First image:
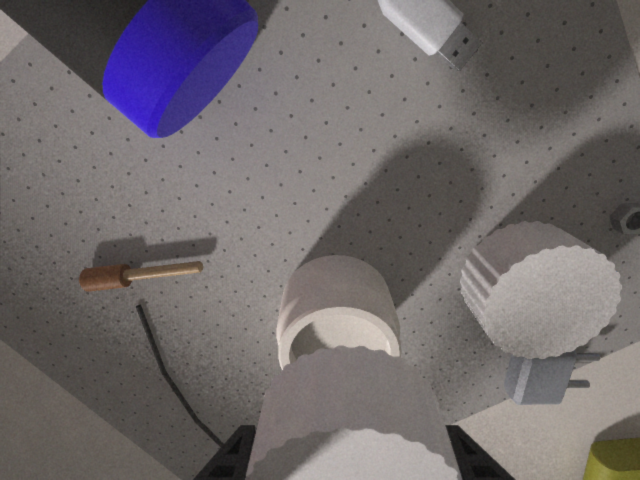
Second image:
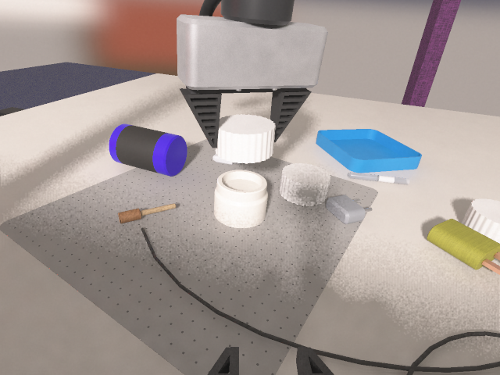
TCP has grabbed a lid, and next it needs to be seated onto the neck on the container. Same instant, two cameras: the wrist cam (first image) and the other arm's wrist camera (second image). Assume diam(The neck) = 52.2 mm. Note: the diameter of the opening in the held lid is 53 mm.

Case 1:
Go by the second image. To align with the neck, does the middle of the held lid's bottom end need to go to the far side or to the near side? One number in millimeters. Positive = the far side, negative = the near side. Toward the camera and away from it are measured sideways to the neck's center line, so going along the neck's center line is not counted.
-4.1
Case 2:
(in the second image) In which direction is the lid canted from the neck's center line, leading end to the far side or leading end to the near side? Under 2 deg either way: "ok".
ok
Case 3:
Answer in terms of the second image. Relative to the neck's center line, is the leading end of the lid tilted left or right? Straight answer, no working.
Right
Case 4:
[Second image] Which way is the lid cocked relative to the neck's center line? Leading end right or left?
Right
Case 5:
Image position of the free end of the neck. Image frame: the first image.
[339, 357]
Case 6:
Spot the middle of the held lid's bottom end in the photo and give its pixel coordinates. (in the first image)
[349, 414]
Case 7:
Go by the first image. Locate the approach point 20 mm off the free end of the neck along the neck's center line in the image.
[342, 394]
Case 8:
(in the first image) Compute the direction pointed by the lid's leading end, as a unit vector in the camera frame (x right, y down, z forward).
[0.05, -0.40, 0.91]
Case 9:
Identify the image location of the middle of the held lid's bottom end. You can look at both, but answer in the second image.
[244, 150]
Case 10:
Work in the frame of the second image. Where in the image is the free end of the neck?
[242, 180]
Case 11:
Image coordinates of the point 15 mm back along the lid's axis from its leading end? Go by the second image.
[244, 136]
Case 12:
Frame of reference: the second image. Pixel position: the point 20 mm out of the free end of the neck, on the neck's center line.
[243, 163]
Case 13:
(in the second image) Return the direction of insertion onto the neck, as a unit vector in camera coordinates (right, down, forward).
[-0.07, 0.88, 0.48]
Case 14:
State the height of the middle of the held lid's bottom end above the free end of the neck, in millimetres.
31.8
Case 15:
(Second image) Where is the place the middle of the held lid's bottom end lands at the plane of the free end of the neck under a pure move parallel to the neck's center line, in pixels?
[242, 178]
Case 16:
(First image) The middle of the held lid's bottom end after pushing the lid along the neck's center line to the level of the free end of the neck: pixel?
[343, 349]
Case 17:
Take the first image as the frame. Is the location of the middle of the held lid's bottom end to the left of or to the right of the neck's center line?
Right
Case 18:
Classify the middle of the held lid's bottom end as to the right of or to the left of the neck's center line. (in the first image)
Right
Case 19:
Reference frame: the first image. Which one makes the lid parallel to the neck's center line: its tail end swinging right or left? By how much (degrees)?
3 deg right
